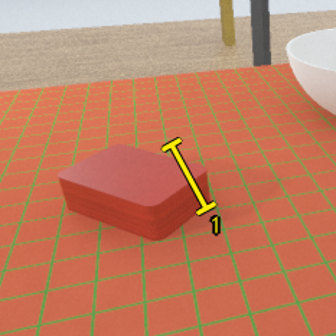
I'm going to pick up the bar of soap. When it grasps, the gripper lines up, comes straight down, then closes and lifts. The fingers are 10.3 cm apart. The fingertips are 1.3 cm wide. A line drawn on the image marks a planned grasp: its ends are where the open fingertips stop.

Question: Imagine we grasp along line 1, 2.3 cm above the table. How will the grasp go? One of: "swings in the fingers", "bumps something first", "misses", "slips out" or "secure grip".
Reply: slips out
